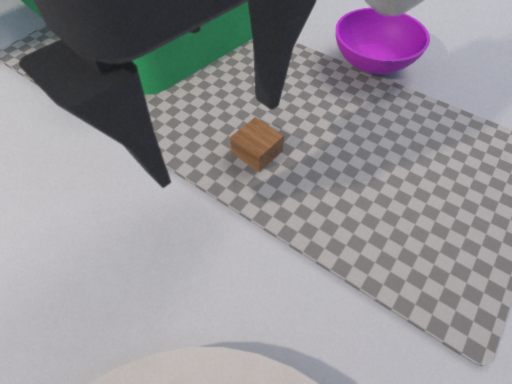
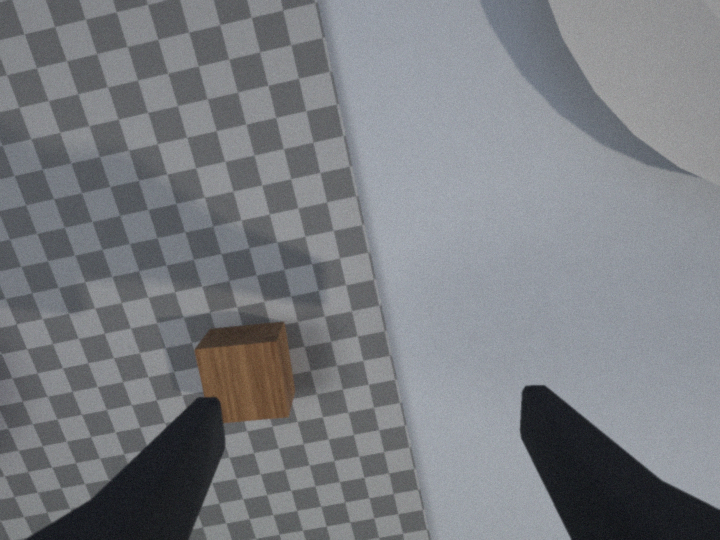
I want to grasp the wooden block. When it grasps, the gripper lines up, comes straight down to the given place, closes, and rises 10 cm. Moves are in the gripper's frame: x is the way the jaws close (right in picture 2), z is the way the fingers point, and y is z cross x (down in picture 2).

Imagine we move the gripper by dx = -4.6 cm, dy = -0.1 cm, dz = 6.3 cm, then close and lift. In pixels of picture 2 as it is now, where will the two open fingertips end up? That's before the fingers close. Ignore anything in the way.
[150, 335] and [358, 327]

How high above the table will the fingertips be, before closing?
0.4 cm

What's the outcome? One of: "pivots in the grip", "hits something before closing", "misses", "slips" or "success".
success
